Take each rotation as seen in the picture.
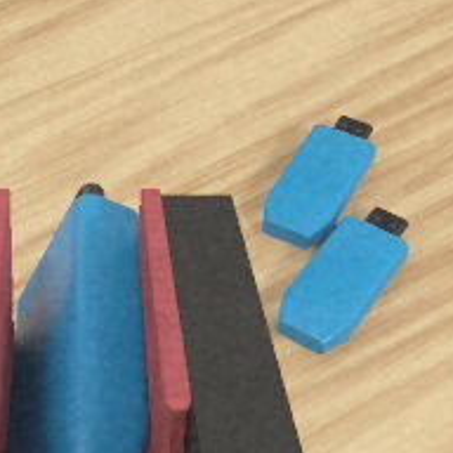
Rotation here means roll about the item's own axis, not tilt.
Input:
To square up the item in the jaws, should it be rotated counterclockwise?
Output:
Yes
